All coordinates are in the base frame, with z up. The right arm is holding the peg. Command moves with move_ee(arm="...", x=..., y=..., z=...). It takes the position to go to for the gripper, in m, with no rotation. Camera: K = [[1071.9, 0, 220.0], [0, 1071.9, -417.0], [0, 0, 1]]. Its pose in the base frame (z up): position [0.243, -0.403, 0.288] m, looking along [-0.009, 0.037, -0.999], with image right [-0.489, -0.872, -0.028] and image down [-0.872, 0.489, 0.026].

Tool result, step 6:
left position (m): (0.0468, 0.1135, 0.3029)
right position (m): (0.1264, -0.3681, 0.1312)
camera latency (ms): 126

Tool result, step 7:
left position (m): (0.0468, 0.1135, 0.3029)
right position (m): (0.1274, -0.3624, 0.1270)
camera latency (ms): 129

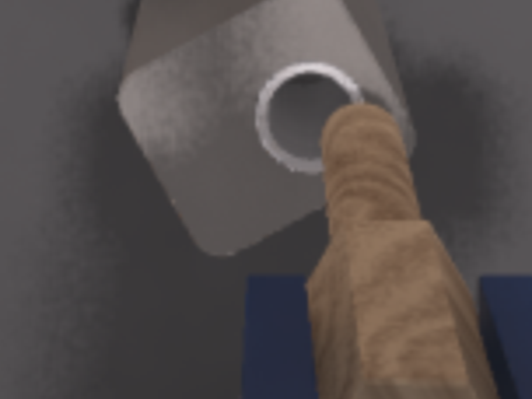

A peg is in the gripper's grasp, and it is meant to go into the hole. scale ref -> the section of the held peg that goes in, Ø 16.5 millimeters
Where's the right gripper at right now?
(0.1274, -0.3624, 0.1270)

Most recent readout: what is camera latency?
129 ms

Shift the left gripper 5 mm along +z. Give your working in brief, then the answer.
Now at (0.0468, 0.1135, 0.3029)
Move by (0.0000, 0.0000, 0.0050)
x: 0.0468 + 0.0000 = 0.0468
y: 0.1135 + 0.0000 = 0.1135
z: 0.3029 + 0.0050 = 0.3079
=> move_ee(arm="left", x=0.0468, y=0.1135, z=0.3079)

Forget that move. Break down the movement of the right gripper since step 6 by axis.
(0.0010, 0.0057, -0.0042)
